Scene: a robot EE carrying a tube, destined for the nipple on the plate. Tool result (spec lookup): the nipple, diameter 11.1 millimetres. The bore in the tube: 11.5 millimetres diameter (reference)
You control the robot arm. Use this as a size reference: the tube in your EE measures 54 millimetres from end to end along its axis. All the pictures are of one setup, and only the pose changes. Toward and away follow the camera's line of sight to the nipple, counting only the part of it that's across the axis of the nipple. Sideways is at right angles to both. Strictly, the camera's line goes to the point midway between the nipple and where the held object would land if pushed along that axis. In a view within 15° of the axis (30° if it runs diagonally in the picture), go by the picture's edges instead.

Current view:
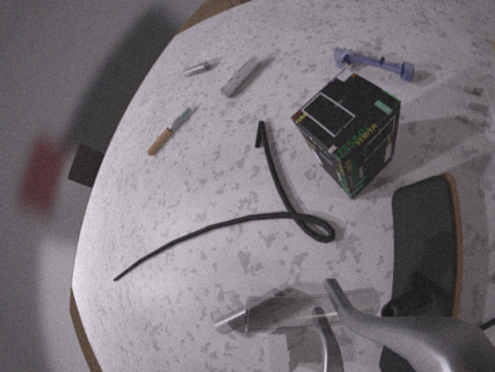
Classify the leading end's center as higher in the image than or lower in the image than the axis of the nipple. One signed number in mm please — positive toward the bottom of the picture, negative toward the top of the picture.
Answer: -8.0
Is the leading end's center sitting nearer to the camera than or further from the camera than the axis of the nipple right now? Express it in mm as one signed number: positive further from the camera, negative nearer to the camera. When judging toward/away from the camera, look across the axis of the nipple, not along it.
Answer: 5.1
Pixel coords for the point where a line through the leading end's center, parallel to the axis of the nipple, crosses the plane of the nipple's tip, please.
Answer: (375, 300)
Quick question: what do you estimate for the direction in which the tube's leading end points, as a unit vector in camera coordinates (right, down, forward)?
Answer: [1.00, 0.07, 0.03]

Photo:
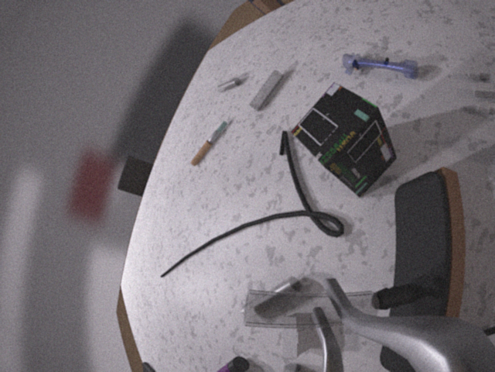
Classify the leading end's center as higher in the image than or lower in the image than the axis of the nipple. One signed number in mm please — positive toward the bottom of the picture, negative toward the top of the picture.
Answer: 2.0
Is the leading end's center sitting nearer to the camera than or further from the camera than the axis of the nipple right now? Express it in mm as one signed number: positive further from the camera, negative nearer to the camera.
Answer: -1.5
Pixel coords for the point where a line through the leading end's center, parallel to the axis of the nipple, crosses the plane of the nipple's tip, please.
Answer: (379, 304)
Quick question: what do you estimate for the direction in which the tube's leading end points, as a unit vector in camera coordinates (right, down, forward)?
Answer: [0.99, 0.15, 0.01]

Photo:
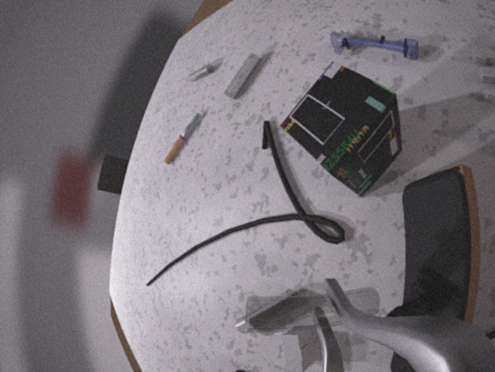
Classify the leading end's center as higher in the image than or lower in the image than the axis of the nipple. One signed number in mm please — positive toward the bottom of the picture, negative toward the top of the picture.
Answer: -12.2
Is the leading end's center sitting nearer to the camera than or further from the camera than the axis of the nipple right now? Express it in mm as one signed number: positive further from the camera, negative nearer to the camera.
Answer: 6.2
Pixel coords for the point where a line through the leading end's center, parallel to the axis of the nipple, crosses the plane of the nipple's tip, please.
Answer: (375, 300)
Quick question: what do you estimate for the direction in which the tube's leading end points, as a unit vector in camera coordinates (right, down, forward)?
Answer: [1.00, 0.07, 0.03]

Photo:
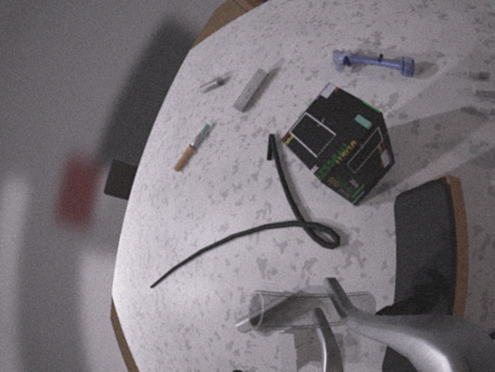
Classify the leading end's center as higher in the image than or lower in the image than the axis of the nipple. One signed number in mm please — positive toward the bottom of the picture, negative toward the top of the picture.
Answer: -8.6
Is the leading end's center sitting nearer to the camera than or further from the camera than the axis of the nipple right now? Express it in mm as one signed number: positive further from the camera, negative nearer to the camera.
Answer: 5.2
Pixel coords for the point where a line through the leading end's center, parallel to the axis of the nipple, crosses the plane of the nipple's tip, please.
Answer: (369, 304)
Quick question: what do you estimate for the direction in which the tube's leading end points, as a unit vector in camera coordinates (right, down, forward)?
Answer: [0.95, 0.26, 0.20]

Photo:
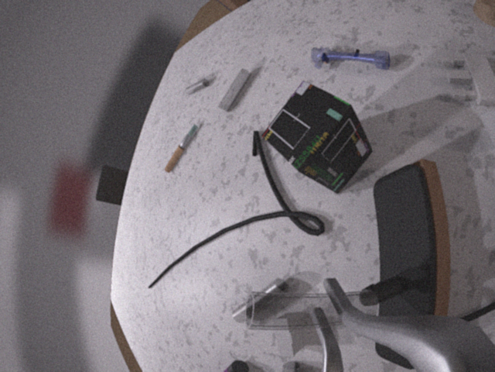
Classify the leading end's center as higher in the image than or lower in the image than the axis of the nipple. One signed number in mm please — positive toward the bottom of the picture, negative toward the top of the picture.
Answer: 4.0
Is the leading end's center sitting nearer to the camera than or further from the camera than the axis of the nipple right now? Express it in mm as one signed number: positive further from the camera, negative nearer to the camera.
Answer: -3.0
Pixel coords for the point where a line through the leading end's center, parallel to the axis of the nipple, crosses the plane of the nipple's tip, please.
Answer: (370, 304)
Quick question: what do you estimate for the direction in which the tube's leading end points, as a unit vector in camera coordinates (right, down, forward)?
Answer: [0.98, 0.18, 0.09]

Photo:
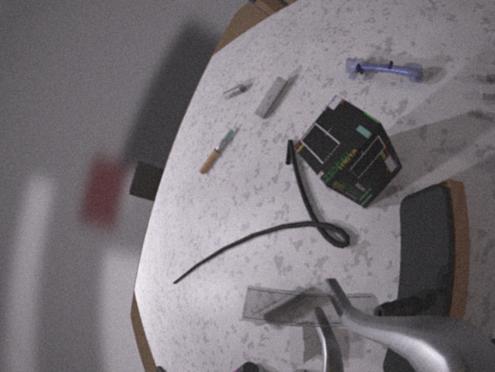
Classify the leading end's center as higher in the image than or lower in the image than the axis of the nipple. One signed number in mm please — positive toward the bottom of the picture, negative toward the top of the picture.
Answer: -3.3
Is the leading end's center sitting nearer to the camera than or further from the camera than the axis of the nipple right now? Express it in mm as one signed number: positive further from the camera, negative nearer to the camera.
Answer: -6.0
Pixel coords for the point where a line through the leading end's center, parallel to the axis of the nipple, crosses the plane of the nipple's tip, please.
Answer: (385, 305)
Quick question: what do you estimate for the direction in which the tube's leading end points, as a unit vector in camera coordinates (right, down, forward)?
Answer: [0.98, 0.16, -0.08]

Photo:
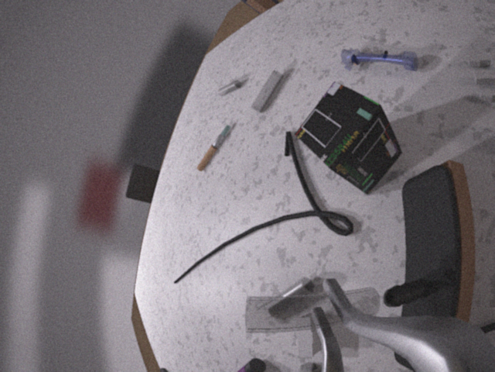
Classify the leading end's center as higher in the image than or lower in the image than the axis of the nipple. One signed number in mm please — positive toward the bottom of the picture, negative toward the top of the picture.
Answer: -0.1
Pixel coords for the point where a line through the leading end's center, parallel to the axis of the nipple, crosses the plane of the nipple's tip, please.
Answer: (388, 298)
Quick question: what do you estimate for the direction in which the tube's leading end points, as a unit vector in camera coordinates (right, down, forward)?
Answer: [1.00, 0.07, 0.03]

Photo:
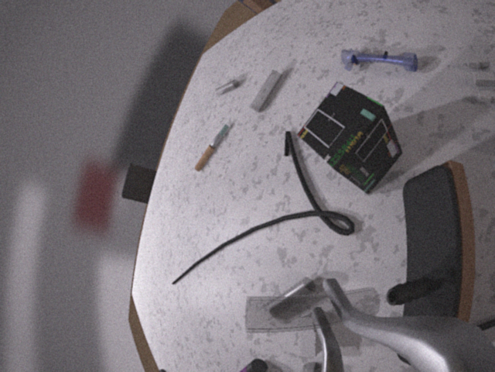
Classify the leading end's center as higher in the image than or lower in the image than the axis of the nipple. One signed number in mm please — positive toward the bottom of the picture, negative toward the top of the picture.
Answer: 0.0
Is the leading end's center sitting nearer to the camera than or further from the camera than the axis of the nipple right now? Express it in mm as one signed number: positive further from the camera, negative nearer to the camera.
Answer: 0.0
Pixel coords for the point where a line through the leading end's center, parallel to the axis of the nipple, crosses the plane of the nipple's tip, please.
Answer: (392, 296)
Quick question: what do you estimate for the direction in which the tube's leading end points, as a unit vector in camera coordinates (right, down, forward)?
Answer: [1.00, 0.07, 0.03]
